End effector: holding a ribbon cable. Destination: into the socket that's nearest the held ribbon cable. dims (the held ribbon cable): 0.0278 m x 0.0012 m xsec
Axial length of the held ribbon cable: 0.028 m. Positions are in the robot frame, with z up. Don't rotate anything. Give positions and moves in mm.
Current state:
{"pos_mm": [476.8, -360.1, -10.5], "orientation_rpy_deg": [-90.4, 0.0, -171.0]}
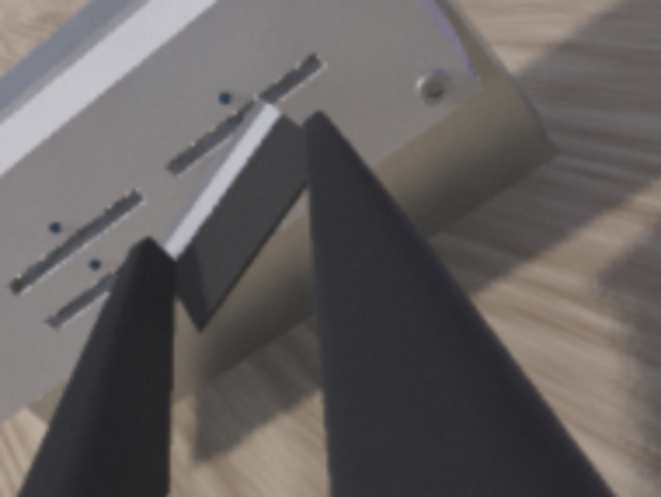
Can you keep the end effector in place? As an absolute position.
[476.8, -360.1, -10.5]
